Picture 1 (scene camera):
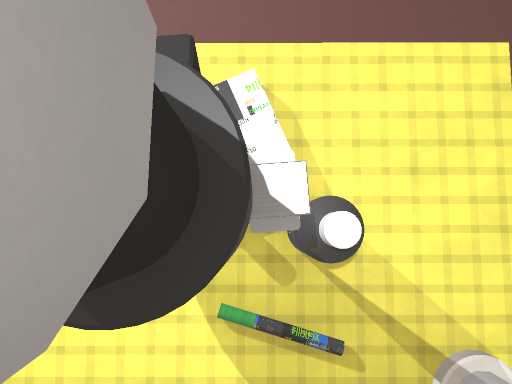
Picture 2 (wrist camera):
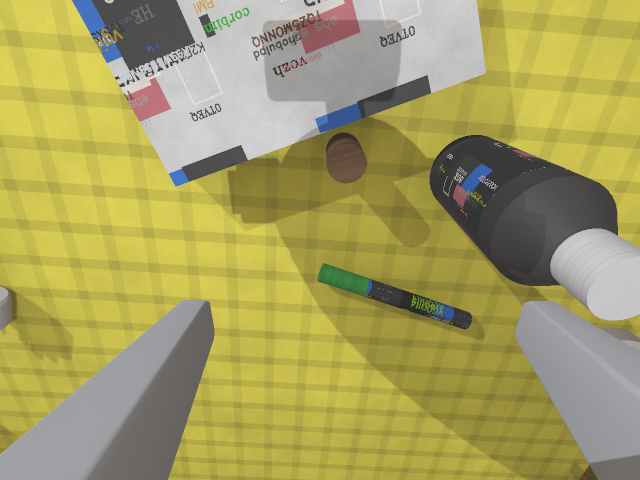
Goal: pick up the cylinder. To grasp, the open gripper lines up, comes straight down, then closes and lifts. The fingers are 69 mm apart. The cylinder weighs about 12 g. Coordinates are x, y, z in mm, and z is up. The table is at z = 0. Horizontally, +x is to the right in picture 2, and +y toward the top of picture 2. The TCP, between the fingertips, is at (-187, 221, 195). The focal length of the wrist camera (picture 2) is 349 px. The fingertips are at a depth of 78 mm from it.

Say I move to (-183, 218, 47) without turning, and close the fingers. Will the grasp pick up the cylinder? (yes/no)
no

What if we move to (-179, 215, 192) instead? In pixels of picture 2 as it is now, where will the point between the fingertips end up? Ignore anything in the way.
(396, 330)

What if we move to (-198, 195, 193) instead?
(316, 390)

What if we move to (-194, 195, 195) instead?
(332, 397)
